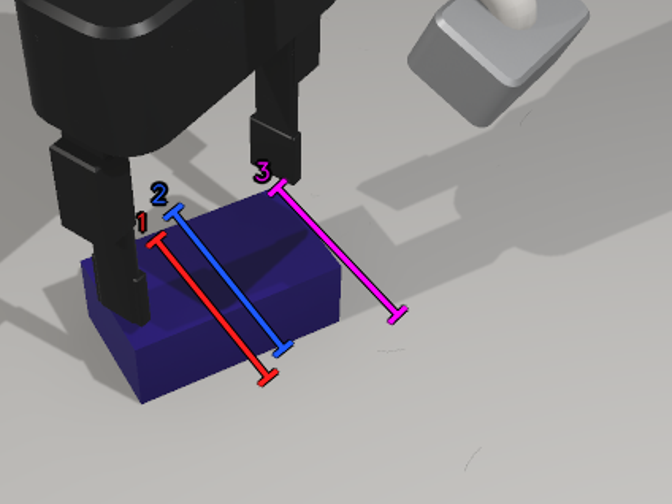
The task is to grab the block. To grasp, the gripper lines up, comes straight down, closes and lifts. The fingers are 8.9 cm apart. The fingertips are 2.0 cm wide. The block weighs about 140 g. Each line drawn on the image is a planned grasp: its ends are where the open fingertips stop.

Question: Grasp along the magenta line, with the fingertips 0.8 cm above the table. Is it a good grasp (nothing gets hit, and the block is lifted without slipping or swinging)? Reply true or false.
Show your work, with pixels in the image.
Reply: Open fingertips: (277, 187) and (397, 315)
Way in: clear.
Between the pads: nothing. They close 0.3 cm to the side of it.
Answer: false
